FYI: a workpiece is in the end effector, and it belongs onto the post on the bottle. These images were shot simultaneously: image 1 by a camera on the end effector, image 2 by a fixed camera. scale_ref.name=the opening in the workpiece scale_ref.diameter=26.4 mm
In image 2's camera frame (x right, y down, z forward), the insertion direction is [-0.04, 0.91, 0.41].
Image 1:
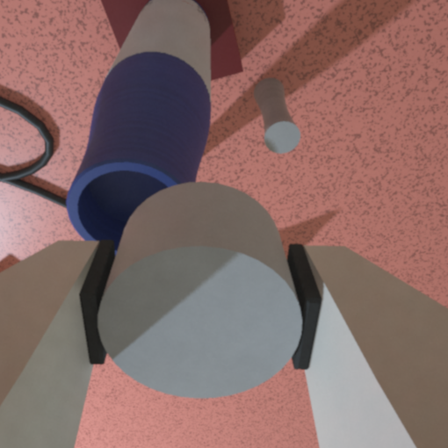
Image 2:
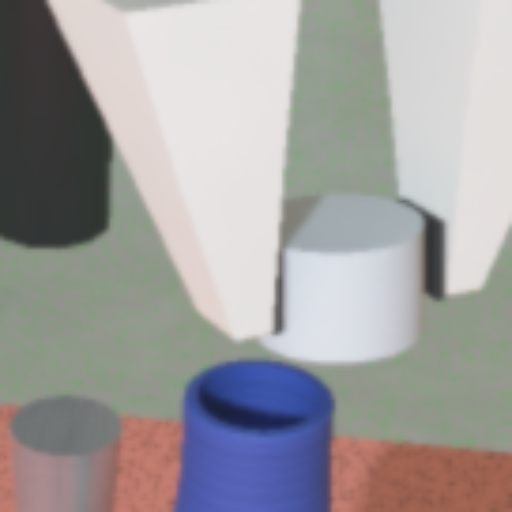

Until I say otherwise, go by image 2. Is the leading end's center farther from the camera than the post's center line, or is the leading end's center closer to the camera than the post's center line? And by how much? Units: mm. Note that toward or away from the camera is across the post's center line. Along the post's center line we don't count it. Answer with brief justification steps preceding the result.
Image 2: leading end at [338, 329], post at [259, 396]
Image 1: leading end at [201, 253], post at [130, 215]
Let g be the gap along the axis, d the offset away from image 2's camera, and s the offset to the right in image 2
s ≈ 12.8 mm
In image 2 it looks 12.0 mm out along the axis: 0.85 g + 0.52 d - 0.01 s = 12.0
In image 1 it looks 3.9 mm out along the axis: 0.63 g - 0.75 d + 0.19 s = 3.9
Solving: g = 10.2 mm, d = 6.6 mm
Answer: farther, 6.6 mm
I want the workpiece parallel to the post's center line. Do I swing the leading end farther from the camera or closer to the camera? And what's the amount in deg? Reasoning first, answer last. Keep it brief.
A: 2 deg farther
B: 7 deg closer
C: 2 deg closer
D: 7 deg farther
If it were straight, the workpiece would be seen about 60° from end-on
It's seen about 67° from end-on
Its rear end leans 67 - 60 = 7° farther from the camera, so its leading end points closer to the camera
Answer: D
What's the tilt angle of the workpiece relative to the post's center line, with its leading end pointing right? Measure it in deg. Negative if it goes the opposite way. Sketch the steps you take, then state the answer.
Leading end at [338, 329]
10 mm back along its center line: [338, 275]
If it were straight, that would be at [342, 278]
The difference has a component of 4.2 px left
At about 5.91 px/mm, that's 4.2 / 5.91 = 0.7 mm
Its rear end leans asin(0.7 / 10) = 4° that way, so its leading end points right
Answer: 4
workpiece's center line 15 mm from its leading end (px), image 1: [199, 309]
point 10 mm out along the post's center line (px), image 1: [122, 248]
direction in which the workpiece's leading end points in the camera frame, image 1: [0.02, -0.48, 0.88]
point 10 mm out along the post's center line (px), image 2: [261, 345]
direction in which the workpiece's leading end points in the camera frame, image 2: [0.02, 0.96, 0.29]
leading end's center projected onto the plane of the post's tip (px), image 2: [335, 381]
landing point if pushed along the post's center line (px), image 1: [201, 218]
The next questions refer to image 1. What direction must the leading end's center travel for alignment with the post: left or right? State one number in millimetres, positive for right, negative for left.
-14.4
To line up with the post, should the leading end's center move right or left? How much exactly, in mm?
left, 14.4 mm
